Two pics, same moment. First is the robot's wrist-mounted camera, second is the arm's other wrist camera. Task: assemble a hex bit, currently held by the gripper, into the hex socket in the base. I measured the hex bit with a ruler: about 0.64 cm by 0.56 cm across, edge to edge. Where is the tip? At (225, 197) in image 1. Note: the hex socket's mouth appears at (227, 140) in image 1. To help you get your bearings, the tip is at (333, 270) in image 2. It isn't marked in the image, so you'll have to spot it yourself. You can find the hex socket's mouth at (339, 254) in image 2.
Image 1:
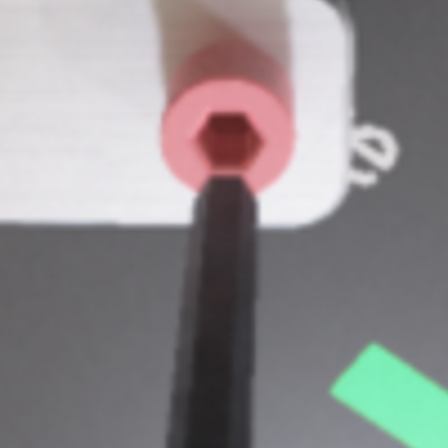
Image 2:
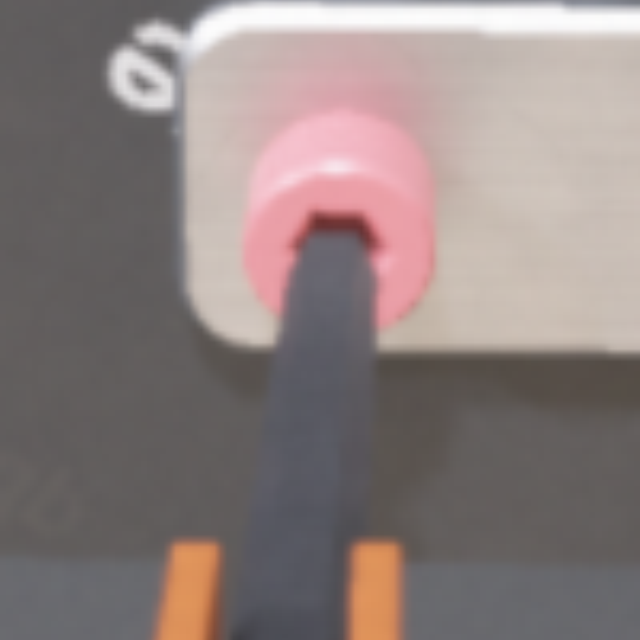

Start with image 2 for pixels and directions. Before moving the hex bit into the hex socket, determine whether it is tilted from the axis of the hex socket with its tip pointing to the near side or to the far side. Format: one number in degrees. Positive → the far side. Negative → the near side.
4
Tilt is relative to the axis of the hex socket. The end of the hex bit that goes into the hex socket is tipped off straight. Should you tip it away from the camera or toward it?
toward
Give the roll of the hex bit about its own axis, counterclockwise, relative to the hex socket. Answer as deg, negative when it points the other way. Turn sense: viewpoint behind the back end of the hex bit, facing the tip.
0
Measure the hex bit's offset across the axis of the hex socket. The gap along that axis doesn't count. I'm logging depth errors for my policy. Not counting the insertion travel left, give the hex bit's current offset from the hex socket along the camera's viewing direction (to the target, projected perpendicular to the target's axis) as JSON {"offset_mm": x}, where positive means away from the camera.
{"offset_mm": -3}
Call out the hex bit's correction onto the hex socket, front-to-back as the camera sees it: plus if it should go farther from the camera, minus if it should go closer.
+3 mm
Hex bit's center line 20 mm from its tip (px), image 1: (216, 328)
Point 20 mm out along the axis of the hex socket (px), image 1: (217, 243)
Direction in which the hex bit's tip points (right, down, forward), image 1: [0.00, -0.34, 0.94]
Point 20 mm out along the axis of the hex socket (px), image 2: (327, 414)
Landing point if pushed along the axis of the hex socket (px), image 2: (337, 221)
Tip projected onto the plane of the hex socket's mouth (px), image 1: (228, 164)
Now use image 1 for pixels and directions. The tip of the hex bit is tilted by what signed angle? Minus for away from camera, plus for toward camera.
+4°
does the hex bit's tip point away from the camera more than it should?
no
